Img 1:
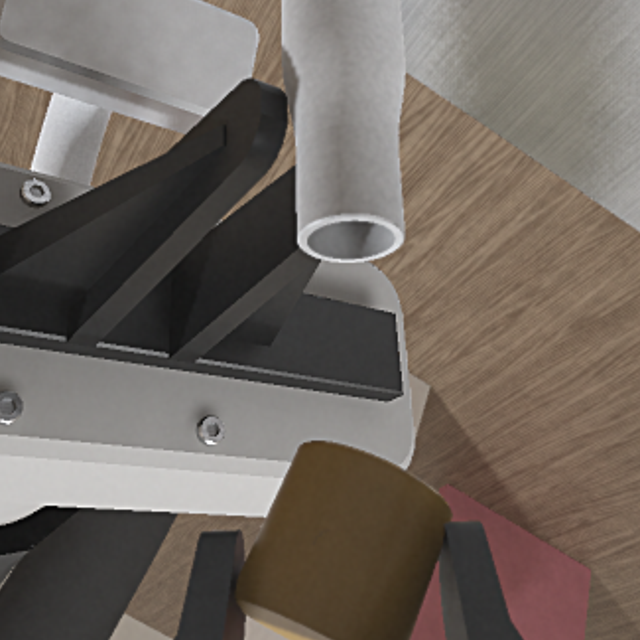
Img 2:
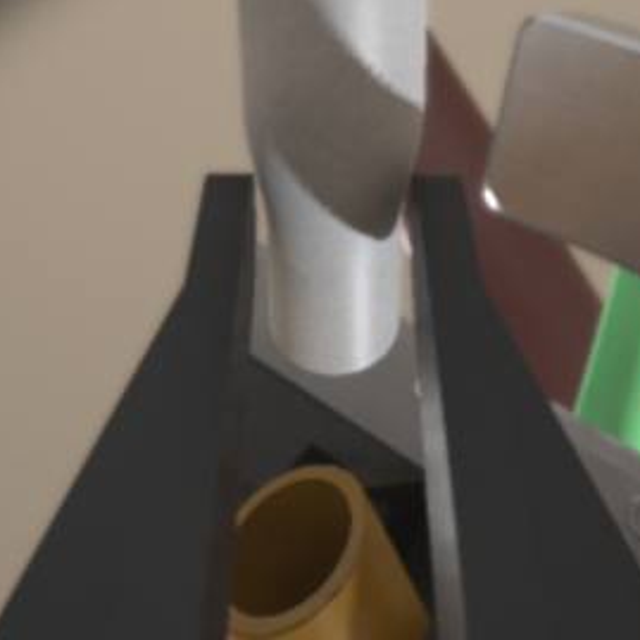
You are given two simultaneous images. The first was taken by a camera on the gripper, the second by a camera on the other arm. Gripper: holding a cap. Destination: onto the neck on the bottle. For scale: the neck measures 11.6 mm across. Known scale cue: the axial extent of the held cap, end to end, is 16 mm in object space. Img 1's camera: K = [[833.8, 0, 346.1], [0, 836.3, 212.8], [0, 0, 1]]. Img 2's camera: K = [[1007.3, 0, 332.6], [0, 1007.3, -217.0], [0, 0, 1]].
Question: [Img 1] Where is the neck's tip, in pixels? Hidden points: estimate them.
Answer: (351, 240)
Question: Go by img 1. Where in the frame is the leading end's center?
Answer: (374, 481)
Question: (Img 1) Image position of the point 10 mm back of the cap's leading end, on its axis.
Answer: (334, 579)
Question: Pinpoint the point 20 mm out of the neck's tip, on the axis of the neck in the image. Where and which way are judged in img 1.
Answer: (359, 428)
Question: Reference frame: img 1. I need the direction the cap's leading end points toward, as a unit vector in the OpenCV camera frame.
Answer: [0.39, -0.76, 0.51]
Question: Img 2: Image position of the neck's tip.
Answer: (334, 318)
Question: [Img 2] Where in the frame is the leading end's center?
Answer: (287, 543)
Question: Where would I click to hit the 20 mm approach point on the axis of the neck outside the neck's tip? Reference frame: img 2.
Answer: (335, 472)
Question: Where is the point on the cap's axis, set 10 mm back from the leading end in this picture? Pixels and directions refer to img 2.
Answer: (330, 624)
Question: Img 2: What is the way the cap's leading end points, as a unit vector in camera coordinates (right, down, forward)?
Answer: [-0.41, -0.90, -0.16]
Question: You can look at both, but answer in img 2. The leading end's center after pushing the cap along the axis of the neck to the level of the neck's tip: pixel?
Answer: (280, 357)
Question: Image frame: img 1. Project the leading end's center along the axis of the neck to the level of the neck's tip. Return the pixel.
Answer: (363, 263)
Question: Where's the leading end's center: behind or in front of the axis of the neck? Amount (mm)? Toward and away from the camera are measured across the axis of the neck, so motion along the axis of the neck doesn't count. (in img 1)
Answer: Behind, 6.0 mm
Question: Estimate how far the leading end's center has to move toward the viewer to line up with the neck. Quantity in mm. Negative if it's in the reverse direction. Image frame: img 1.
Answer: 6.0
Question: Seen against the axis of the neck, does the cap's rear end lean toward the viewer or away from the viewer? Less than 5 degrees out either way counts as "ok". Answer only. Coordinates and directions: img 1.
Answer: Toward
